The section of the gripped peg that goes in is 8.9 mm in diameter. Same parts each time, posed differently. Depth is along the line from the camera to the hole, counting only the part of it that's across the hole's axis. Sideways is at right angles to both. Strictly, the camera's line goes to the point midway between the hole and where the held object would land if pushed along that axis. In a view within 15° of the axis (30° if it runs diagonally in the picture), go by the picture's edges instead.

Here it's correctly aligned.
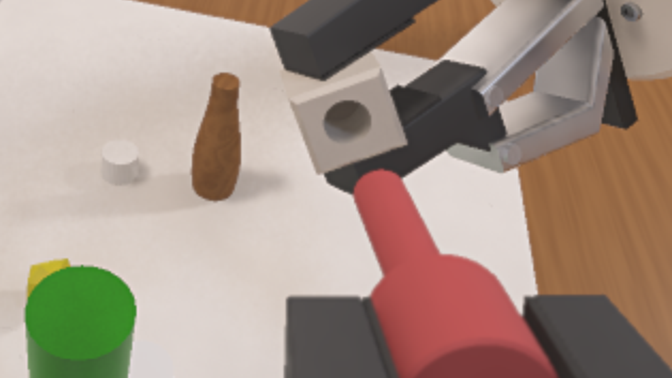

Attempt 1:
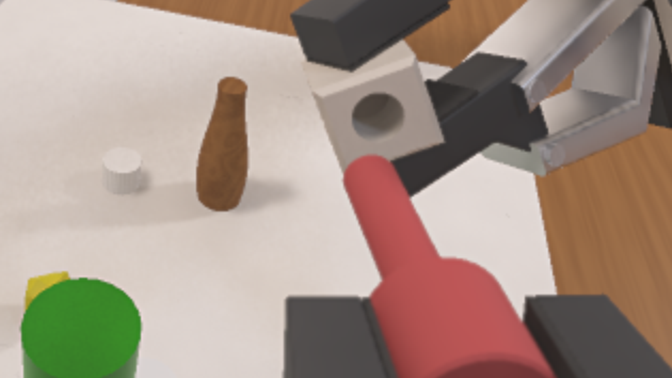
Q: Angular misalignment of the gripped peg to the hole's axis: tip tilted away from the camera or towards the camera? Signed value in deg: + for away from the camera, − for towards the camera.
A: -7
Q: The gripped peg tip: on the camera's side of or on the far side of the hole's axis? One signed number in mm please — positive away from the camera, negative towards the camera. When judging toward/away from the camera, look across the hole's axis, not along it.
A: 2.5

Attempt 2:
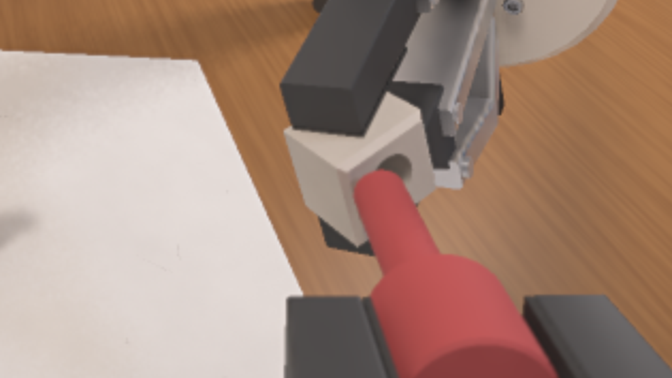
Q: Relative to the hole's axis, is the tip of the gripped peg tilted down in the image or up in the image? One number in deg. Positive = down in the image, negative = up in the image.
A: -17
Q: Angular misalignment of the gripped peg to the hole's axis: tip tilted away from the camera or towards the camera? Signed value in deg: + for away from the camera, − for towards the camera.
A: 24
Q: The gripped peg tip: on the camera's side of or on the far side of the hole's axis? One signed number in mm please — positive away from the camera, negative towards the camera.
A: -4.0

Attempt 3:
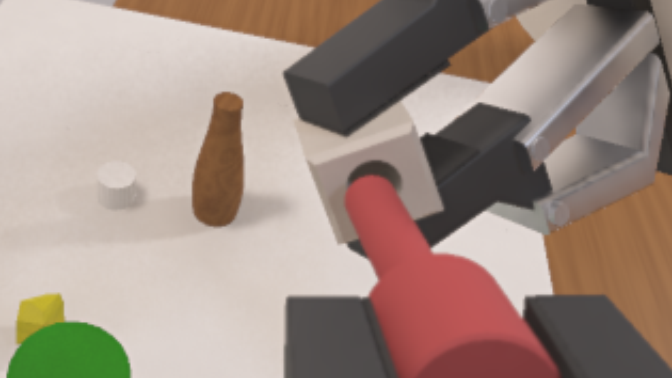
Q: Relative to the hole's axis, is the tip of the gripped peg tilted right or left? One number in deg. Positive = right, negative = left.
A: -3
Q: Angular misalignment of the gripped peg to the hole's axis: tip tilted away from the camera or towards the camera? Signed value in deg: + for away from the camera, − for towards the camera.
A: 1
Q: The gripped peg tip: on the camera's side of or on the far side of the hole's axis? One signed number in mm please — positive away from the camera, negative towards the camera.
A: 0.4

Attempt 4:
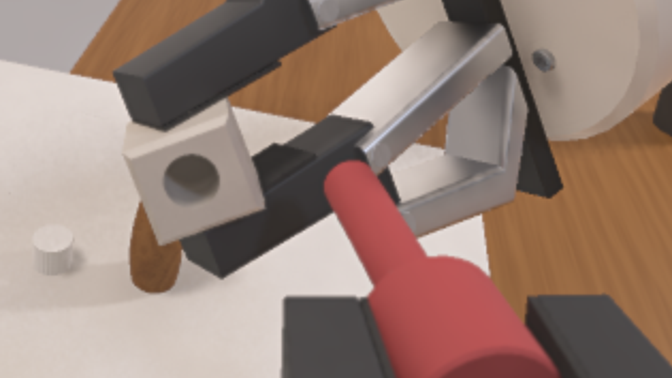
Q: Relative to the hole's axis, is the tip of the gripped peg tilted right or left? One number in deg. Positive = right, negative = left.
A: -5
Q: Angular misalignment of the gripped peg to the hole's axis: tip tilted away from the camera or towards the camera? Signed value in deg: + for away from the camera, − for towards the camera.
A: -11

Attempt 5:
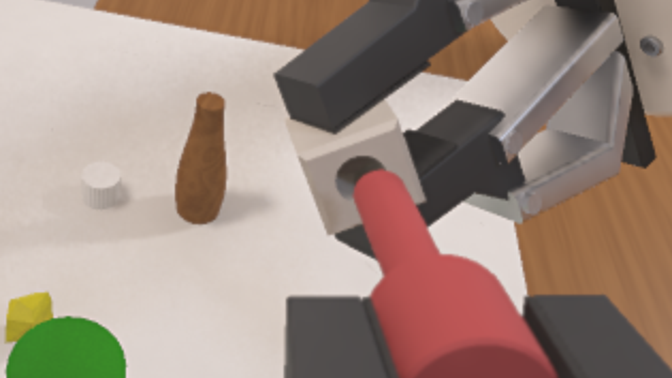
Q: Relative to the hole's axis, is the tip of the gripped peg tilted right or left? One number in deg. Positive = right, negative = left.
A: 2
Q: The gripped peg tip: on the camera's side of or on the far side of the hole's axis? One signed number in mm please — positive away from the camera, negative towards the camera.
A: -3.5

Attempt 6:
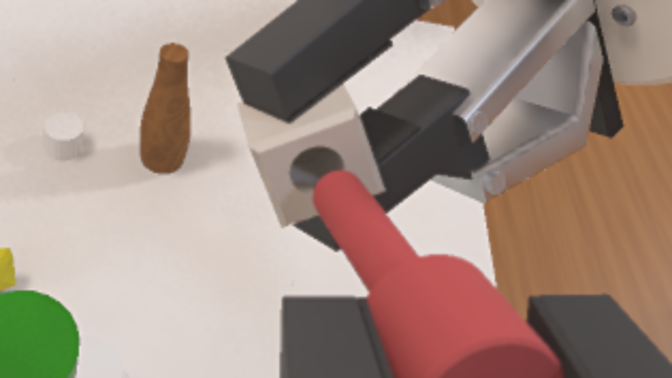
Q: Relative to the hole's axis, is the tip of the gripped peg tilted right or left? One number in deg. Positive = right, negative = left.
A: -8
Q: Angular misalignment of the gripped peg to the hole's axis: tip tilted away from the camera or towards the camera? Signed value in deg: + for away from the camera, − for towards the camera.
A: 1
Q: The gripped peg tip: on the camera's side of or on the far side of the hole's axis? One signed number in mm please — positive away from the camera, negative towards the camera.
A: 2.6
